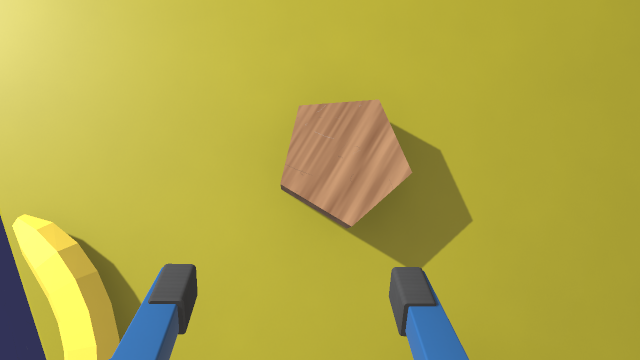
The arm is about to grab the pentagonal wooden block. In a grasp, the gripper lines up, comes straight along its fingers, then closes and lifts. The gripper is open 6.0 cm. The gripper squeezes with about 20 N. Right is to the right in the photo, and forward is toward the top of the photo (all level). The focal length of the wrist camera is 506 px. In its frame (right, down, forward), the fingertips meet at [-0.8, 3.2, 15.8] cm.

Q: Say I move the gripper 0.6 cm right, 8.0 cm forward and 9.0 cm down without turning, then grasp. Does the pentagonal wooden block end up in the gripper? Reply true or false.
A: false
